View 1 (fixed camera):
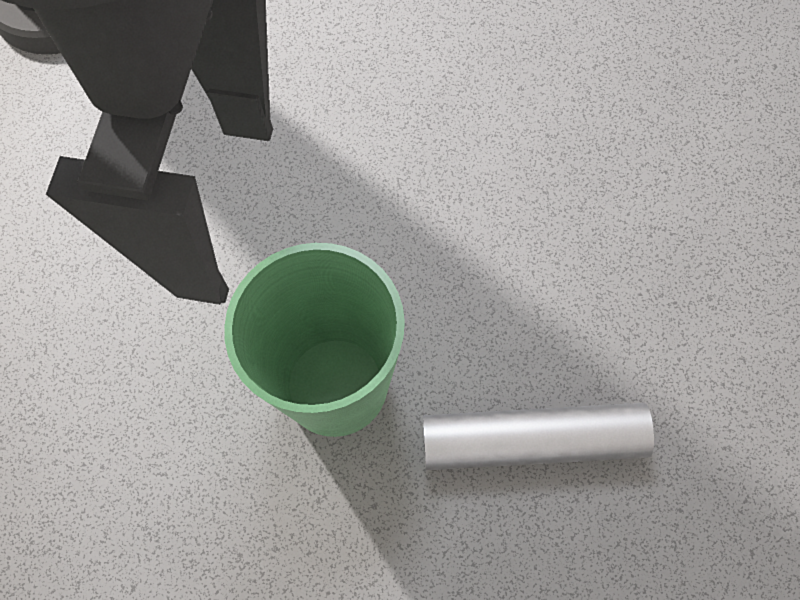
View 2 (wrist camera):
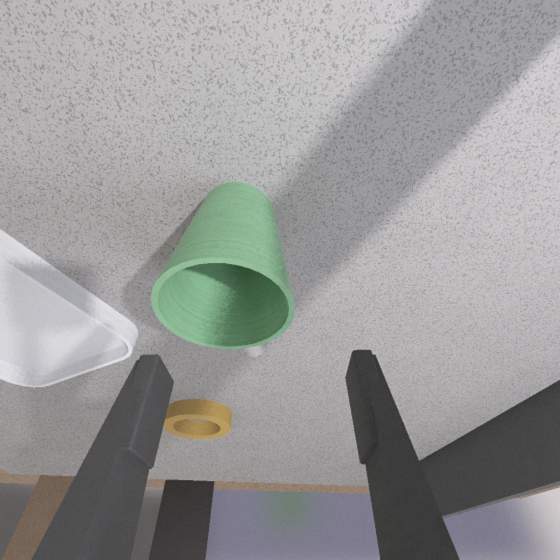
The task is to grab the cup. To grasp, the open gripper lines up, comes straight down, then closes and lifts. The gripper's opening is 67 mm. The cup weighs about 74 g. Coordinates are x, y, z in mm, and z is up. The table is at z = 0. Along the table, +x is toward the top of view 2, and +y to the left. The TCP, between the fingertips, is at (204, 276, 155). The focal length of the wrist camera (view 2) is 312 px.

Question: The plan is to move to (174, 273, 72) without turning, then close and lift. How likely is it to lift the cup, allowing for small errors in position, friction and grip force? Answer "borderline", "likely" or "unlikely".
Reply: likely

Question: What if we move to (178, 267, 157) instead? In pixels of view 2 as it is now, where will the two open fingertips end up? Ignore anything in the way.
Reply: (201, 402) and (359, 399)

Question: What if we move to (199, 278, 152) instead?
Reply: (167, 368) and (339, 364)

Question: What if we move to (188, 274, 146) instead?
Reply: (187, 368) and (343, 365)

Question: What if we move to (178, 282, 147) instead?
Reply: (172, 381) and (323, 378)
